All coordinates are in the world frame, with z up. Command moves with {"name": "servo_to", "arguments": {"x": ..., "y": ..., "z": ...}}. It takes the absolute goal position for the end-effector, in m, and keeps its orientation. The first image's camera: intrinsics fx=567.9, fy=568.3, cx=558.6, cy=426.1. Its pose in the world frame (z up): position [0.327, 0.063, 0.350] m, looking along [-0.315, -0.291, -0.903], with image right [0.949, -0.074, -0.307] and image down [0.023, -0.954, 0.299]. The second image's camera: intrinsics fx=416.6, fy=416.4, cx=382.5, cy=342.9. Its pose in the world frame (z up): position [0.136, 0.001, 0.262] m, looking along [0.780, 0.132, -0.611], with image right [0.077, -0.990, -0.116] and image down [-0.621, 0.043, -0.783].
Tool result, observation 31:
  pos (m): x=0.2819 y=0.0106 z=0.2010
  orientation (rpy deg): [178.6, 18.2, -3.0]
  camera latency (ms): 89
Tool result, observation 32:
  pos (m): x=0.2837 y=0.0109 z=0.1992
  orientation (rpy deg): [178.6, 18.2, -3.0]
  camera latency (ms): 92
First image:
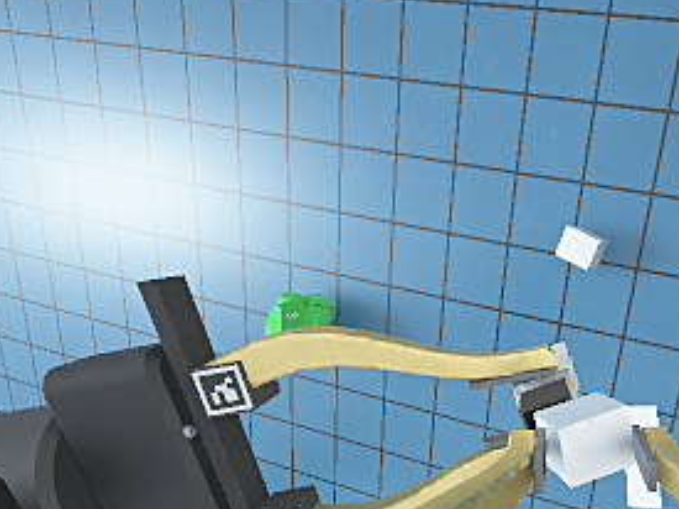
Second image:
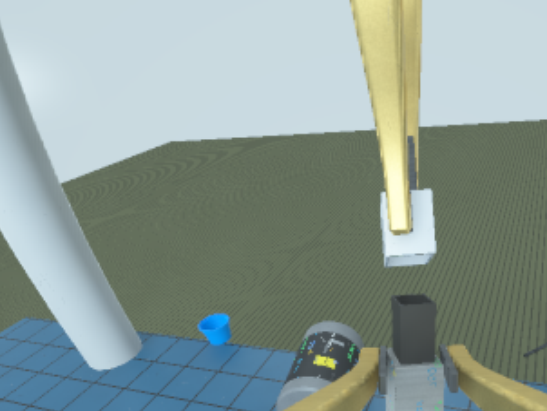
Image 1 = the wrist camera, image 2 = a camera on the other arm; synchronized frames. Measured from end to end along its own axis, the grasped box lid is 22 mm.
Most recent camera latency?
92 ms

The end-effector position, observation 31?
x=0.2819 y=0.0106 z=0.2010
